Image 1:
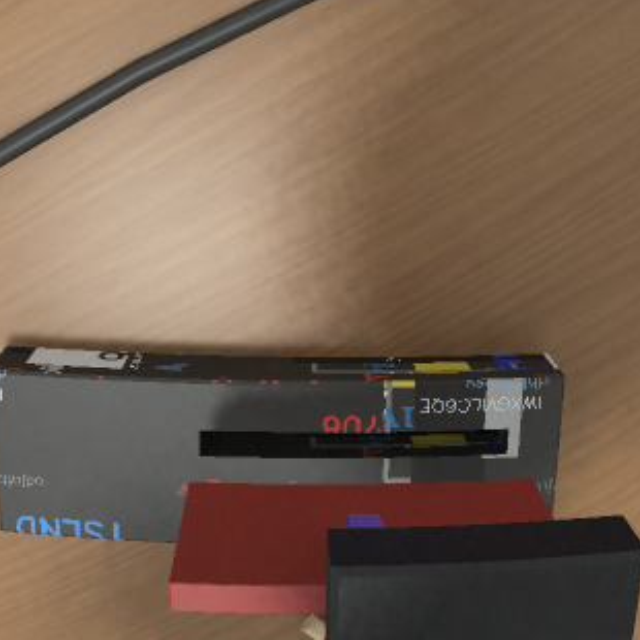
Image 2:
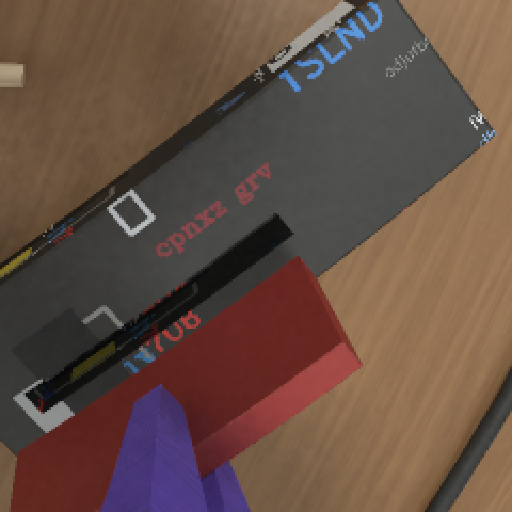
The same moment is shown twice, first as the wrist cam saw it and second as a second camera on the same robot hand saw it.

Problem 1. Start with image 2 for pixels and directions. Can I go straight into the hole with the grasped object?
Yes. It's lined up and straight, so guide it straight in.
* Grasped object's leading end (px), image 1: [362, 496]
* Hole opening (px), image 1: [355, 445]
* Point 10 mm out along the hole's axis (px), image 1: [358, 466]
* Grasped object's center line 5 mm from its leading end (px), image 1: [364, 508]
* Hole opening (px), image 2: [156, 318]
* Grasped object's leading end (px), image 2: [163, 369]
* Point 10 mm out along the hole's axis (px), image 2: [159, 340]
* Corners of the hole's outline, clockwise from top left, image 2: [23, 394], [276, 212], [294, 234], [42, 413]
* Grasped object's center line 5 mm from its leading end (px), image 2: [165, 382]
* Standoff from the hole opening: 23 mm
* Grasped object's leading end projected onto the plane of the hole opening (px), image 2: [157, 317]
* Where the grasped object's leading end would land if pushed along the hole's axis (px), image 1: [353, 445]
